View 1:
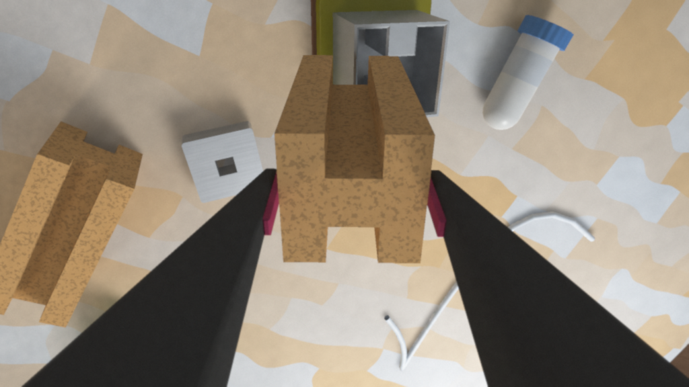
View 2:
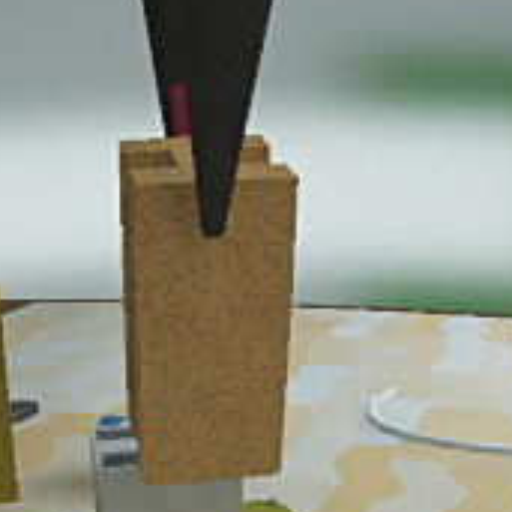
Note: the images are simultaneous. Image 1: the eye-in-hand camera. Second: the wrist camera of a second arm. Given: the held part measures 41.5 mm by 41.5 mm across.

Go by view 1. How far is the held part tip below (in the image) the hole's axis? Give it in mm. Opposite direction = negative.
8.8

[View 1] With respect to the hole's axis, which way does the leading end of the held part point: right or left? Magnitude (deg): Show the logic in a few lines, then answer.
Leading end at [349, 101]
50 mm back along its center line: [351, 143]
If it were straight, that would be at [388, 143]
The difference has a component of 36.2 px left
At about 2.61 px/mm, that's 36.2 / 2.61 = 13.9 mm
Its rear end leans asin(13.9 / 50) = 16° that way, so its leading end points right
So: 16 degrees right

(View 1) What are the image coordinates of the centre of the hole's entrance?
[399, 74]

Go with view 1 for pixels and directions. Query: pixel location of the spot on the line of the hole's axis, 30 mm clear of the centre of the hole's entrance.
[426, 92]

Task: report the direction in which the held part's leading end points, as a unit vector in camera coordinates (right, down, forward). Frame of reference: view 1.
[0.00, -0.49, 0.87]

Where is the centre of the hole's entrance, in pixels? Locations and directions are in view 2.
[161, 441]

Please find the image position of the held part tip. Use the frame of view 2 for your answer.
[200, 442]

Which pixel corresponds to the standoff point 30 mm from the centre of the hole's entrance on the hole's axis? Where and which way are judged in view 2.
[157, 356]

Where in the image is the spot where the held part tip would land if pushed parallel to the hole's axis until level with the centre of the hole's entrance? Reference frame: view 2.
[201, 464]

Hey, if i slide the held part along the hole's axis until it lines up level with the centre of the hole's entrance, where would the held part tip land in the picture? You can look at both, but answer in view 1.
[345, 96]

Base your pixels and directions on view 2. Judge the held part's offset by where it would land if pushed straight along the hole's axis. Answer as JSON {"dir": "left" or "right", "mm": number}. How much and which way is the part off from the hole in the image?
{"dir": "right", "mm": 12.9}

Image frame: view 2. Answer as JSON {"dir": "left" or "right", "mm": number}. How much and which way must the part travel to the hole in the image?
{"dir": "left", "mm": 12.9}

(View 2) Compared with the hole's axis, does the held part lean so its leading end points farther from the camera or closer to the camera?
Farther

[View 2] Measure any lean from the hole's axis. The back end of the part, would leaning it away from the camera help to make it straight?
Yes
